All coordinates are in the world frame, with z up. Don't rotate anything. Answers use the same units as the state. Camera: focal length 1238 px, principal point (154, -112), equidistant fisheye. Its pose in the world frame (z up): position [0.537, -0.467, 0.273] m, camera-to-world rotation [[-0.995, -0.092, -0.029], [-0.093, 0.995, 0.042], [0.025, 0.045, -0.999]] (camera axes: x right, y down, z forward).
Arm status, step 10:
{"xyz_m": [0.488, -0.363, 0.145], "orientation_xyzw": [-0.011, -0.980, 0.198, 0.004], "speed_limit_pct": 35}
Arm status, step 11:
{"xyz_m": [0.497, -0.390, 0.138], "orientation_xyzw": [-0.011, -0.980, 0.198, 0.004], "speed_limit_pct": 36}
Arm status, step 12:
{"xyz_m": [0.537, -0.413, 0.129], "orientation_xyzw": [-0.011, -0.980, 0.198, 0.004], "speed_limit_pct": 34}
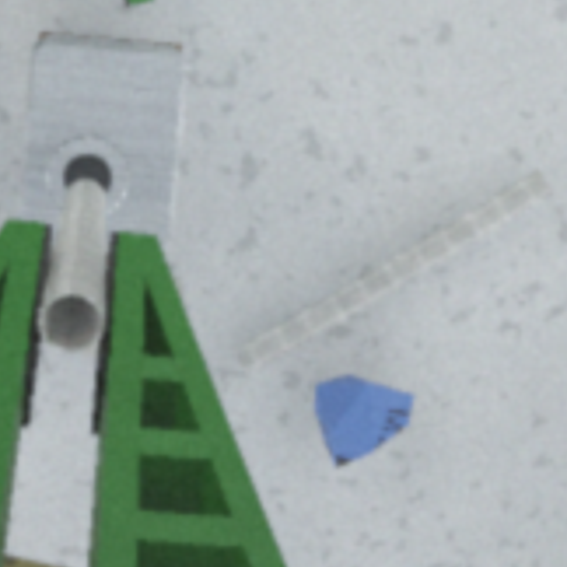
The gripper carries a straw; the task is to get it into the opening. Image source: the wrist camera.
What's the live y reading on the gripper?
-0.413 m
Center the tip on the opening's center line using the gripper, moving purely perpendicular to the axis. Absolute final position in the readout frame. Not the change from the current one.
[0.537, -0.413, 0.129]
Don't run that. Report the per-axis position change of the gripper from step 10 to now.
[0.049, -0.050, -0.016]
